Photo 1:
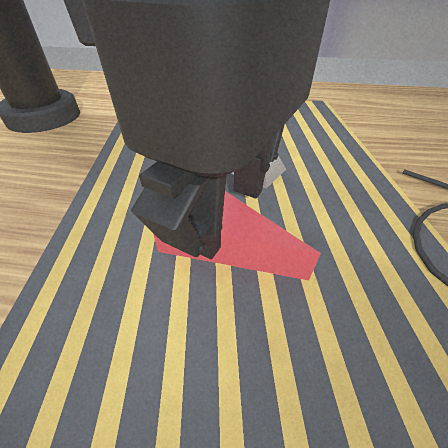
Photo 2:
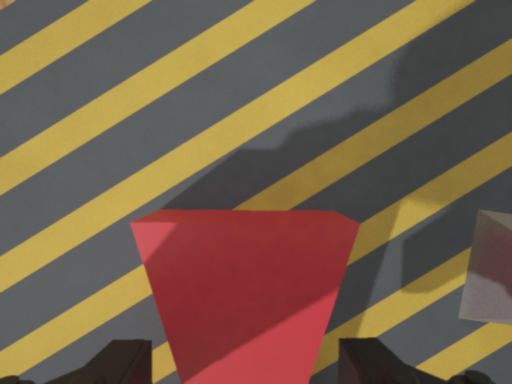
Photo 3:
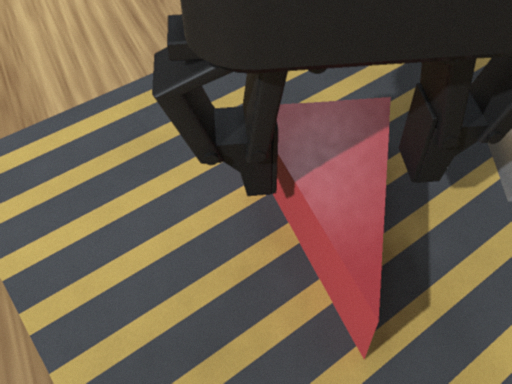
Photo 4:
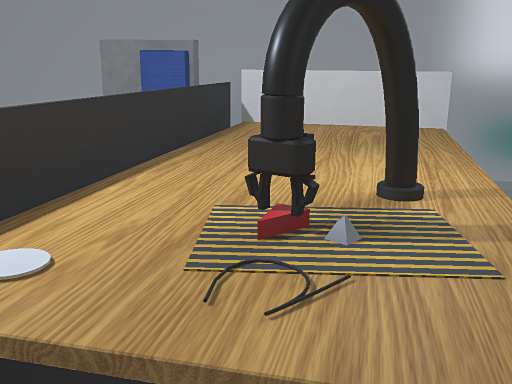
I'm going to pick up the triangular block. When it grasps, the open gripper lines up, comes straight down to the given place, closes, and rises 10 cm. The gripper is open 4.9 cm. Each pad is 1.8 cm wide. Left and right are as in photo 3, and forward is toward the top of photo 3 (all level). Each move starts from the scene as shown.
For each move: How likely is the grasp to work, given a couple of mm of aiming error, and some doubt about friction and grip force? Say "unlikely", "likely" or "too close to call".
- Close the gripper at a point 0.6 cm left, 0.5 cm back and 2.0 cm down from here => too close to call
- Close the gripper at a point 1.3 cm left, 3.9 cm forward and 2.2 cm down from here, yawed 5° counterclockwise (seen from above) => unlikely
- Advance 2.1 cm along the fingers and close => likely
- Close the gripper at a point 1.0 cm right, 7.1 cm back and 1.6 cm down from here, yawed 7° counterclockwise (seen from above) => unlikely
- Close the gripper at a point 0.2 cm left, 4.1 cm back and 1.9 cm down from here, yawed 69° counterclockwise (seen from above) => unlikely
